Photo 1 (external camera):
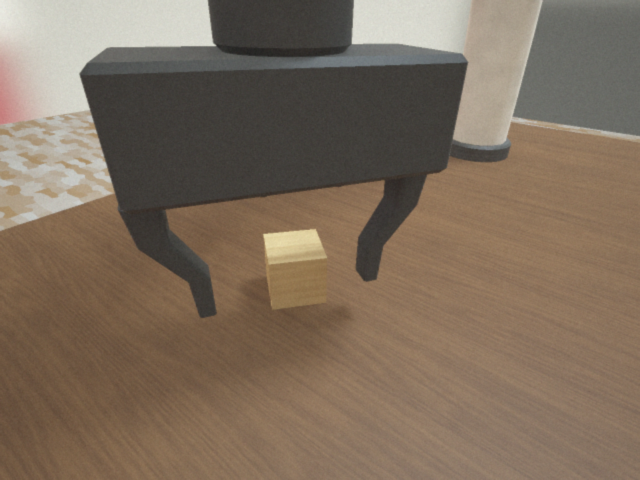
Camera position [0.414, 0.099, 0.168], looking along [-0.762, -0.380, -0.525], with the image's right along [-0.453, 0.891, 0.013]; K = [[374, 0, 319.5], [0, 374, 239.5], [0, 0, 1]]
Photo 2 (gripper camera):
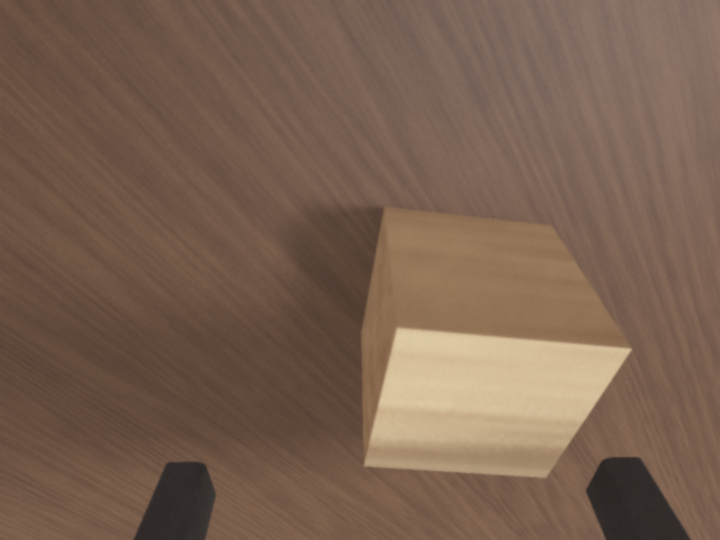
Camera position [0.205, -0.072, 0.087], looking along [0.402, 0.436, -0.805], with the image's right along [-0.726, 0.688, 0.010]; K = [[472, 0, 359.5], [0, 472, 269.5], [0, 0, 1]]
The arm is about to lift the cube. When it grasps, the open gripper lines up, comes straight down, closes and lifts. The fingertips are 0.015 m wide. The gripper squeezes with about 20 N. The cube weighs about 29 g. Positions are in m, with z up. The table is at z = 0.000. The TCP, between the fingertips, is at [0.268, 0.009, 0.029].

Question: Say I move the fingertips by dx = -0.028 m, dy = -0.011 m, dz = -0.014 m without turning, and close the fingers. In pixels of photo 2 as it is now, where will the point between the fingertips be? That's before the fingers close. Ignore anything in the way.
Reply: [461, 350]

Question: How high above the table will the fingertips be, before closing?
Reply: 0.015 m

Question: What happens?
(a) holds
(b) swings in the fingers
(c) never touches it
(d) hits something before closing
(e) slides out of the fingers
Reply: a
